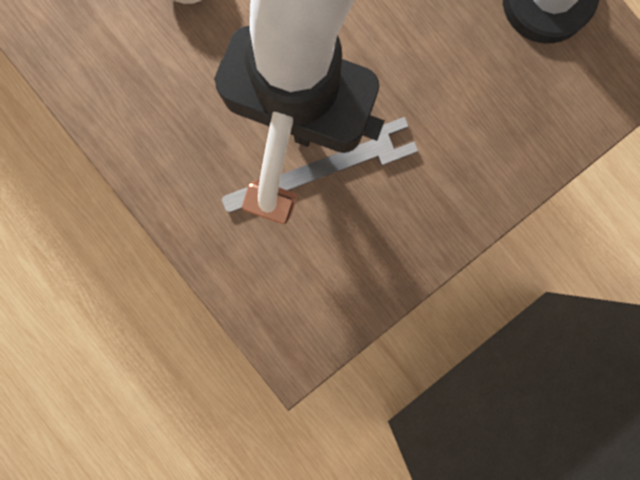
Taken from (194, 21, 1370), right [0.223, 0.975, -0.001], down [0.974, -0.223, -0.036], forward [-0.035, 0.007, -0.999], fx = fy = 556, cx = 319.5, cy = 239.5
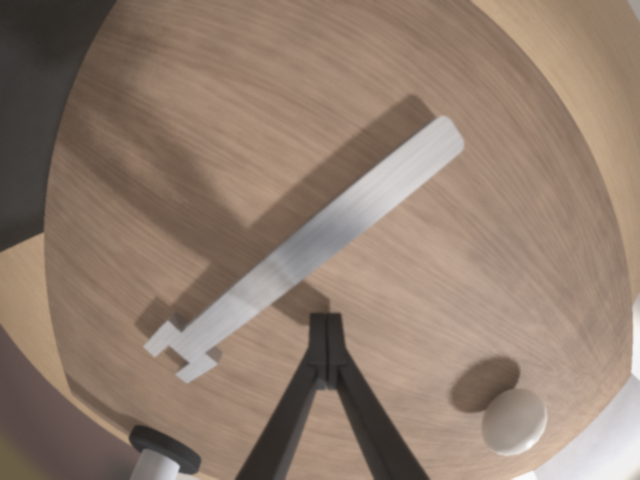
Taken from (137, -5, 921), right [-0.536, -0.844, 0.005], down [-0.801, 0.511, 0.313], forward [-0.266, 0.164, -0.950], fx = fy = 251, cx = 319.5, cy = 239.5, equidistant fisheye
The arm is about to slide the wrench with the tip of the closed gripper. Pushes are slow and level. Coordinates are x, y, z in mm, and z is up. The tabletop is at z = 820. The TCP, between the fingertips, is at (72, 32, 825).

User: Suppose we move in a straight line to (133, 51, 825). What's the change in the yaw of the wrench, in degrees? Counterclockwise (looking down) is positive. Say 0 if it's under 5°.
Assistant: 27

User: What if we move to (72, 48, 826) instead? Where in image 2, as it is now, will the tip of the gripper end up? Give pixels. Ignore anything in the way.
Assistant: (297, 340)

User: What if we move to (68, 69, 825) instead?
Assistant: (270, 358)

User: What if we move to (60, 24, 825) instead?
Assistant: (351, 335)
